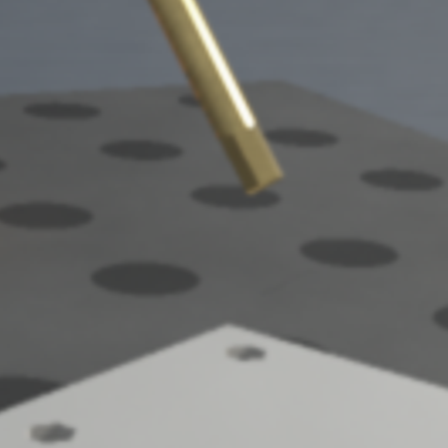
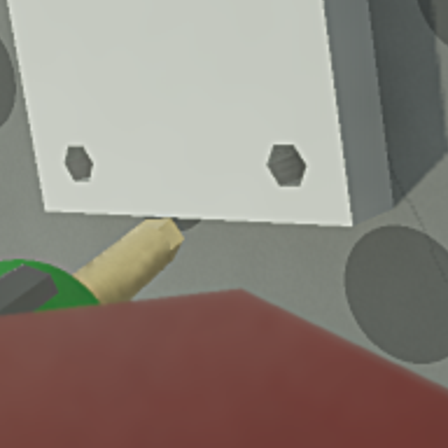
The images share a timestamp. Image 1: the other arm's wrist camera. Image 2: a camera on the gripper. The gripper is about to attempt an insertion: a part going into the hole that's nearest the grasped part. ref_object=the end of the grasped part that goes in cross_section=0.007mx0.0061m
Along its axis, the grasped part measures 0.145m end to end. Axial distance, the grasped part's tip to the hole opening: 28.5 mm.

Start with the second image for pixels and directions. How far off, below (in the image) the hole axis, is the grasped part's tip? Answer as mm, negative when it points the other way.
3
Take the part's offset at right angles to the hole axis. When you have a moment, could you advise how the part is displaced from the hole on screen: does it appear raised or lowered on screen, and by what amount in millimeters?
Lowered, 3 mm
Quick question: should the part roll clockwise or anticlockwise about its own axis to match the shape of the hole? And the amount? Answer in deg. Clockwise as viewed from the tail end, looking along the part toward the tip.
3° anticlockwise
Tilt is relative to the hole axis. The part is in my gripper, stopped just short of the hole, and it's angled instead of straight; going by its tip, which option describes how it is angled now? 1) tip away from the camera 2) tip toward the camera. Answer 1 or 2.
1
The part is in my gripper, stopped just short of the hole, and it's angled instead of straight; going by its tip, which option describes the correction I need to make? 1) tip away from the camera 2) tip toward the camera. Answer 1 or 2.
2
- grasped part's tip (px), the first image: (265, 186)
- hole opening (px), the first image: (245, 352)
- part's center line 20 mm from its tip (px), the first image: (210, 78)
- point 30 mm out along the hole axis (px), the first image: (253, 182)
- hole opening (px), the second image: (286, 165)
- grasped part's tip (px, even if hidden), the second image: (160, 239)
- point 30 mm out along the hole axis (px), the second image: (149, 217)
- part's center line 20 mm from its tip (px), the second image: (129, 264)
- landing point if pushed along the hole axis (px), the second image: (290, 188)
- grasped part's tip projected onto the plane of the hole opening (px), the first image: (257, 347)
